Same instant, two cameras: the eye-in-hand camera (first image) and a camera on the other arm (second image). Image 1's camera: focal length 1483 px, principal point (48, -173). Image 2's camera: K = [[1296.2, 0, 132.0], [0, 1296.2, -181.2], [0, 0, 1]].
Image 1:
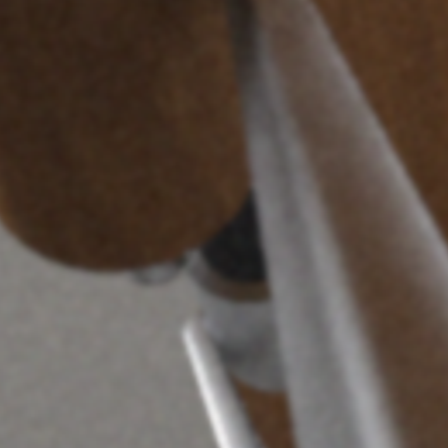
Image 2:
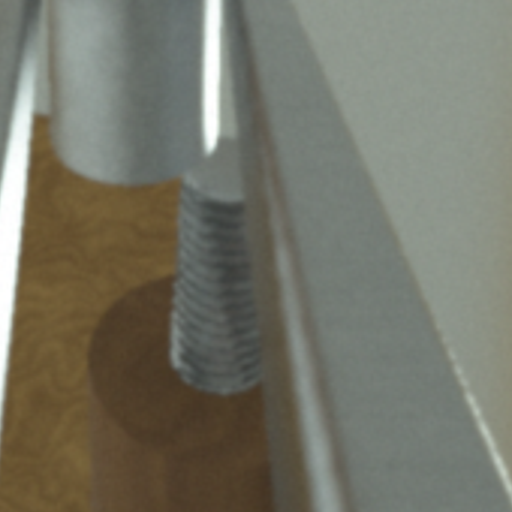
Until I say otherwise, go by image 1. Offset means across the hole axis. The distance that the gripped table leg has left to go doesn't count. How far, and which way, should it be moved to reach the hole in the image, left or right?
10 mm right

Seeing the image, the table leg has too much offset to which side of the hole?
The left

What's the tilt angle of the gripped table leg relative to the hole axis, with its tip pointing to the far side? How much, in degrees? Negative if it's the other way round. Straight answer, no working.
0.5

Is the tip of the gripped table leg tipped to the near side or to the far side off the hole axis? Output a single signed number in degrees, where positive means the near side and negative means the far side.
-0.5

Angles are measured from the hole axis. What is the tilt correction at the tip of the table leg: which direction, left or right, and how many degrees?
Right, 2.0°

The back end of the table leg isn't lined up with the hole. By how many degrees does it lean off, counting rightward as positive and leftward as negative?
+2.0°
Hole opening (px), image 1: (248, 234)
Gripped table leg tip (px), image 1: (153, 242)
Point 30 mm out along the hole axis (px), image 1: (205, 93)
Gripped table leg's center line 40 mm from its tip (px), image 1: (86, 39)
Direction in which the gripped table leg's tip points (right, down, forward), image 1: [0.19, 0.63, 0.75]
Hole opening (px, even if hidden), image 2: (132, 133)
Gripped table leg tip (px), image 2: (233, 165)
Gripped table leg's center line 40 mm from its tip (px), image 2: (210, 482)
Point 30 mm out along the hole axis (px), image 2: (132, 383)
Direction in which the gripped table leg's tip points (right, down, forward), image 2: [0.03, -0.93, -0.35]
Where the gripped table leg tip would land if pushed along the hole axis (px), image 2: (234, 124)
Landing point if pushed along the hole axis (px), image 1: (160, 260)
